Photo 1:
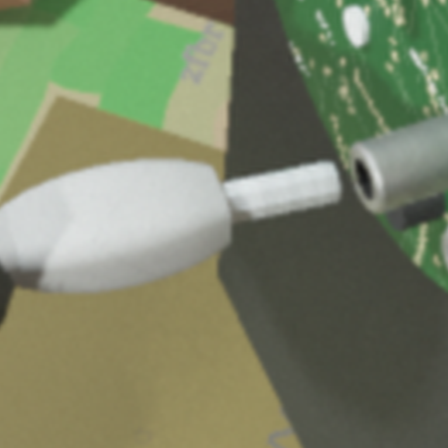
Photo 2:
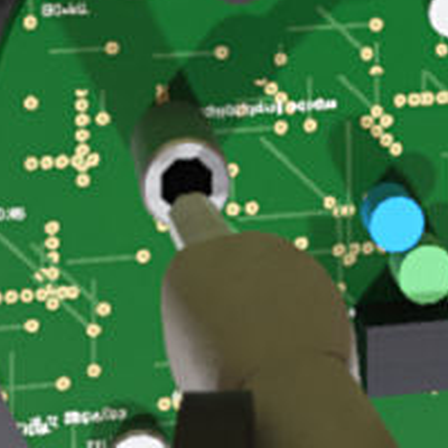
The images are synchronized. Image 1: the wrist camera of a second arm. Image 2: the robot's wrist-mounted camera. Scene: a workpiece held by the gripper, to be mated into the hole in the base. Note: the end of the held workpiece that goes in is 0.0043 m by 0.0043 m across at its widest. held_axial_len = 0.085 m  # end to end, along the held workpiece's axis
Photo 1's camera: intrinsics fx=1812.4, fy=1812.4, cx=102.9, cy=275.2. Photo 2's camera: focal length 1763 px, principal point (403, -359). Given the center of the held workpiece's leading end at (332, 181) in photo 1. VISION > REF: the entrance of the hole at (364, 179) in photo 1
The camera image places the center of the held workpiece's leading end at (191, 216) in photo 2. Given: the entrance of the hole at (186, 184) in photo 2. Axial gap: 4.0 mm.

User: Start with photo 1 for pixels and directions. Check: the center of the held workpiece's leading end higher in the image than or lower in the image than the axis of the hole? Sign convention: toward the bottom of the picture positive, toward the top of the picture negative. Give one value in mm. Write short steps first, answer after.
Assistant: Tip at (332, 181), hole at (364, 179)
Gap along the axis ≈ 4.0 mm
Pushed straight in, it lands at (365, 170)
Its miss has a component of 8.0 px toward the top of the picture
Scale that way ≈ 8.97 px/mm
Offset = 8.0 / 8.97 = 0.9 mm
So: -0.9
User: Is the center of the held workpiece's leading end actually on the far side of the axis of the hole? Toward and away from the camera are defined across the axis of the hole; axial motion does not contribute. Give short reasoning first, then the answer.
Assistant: Photo 1: tip at (332, 181), hole at (364, 179)
Photo 2: tip at (191, 216), hole at (186, 184)
Let g be the gap along the axis, d the offset away from photo 1's camera, and s the offset downward in photo 1
s ≈ -0.9 mm
In photo 1 it looks 3.3 mm out along the axis: 0.95 g + 0.32 d = 3.3
In photo 2 it looks -0.5 mm across the axis (right is positive): 0.75 d - 0.67 s = -0.5
Solving: g = 4.0 mm, d = -1.5 mm
So: no
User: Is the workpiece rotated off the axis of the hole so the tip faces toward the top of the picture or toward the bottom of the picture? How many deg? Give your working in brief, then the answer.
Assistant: Tip at (332, 181)
30 mm back along its center line: (70, 235)
If it were straight, that would be at (79, 266)
The difference has a component of 31.8 px toward the top of the picture
At about 9.27 px/mm, that's 31.8 / 9.27 = 3.4 mm
Its back end leans asin(3.4 / 30) = 7° that way, so its tip points toward the bottom of the picture
So: 7° down
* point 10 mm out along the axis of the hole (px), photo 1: (282, 207)
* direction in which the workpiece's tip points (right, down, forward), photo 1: [0.96, -0.20, 0.17]
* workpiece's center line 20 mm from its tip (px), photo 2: (241, 307)
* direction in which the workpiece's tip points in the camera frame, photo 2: [-0.31, -0.05, 0.95]
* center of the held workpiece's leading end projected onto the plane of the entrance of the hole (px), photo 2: (187, 202)
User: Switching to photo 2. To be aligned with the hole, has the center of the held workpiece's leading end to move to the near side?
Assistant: yes
